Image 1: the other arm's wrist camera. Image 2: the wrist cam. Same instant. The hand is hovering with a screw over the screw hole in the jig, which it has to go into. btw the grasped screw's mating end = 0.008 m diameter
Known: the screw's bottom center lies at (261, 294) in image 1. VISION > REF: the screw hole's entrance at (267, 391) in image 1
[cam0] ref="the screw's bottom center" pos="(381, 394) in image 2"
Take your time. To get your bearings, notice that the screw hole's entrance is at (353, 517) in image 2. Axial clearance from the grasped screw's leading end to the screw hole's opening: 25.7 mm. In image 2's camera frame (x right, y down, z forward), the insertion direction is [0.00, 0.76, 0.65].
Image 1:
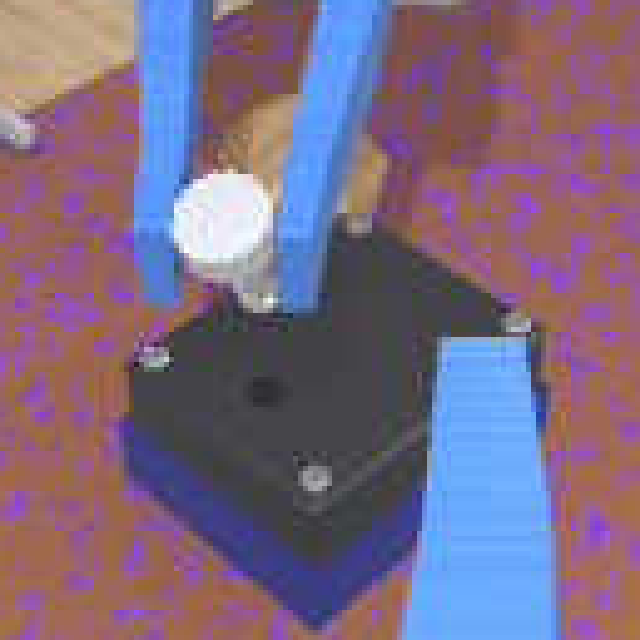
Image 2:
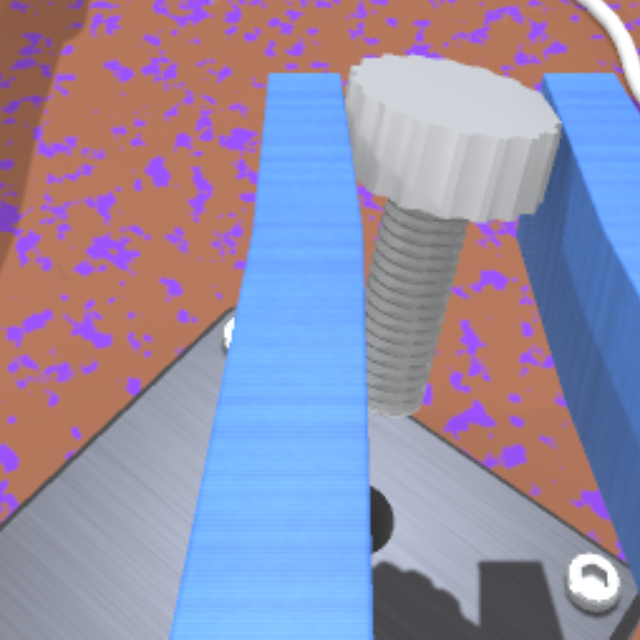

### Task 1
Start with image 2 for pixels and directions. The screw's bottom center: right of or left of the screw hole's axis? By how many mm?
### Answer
right, 1.1 mm
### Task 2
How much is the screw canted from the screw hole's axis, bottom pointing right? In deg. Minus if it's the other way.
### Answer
-5
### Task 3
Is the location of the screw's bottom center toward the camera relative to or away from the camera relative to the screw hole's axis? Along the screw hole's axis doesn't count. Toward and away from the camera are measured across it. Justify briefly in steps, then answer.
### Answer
Image 2: bottom at (381, 394), screw hole at (353, 517)
Image 1: bottom at (261, 294), screw hole at (267, 391)
Let g be the gap along the axis, d the offset away from image 2's camera, and s the offset to the right in image 2
s ≈ 1.1 mm
In image 2 it looks 11.6 mm out along the axis: 0.49 g + 0.87 d - 0.01 s = 11.6
In image 1 it looks 19.0 mm out along the axis: 0.7 g - 0.68 d + 0.24 s = 19.0
Solving: g = 25.7 mm, d = -1.1 mm
=> toward
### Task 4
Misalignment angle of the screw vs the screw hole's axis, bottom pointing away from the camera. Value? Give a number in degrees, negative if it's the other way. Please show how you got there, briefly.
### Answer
Bottom at (381, 394)
30 mm back along its center line: (452, 109)
If it were straight, that would be at (412, 179)
The difference has a component of 96.4 px away from the camera
At about 8.2 px/mm, that's 96.4 / 8.2 = 11.8 mm
Its rear end leans asin(11.8 / 30) = 23° that way, so its bottom points toward the camera
=> -23
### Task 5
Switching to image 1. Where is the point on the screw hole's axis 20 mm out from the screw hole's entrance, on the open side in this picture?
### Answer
(265, 321)
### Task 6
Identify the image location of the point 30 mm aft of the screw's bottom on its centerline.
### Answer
(222, 220)
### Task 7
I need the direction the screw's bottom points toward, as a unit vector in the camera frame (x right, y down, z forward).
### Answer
[0.16, 0.44, 0.88]
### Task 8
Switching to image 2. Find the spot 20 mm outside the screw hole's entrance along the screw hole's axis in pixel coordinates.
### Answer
(367, 414)
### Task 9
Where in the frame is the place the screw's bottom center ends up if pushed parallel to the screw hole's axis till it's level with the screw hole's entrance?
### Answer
(361, 530)
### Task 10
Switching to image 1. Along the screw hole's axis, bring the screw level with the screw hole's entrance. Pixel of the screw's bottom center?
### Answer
(264, 386)
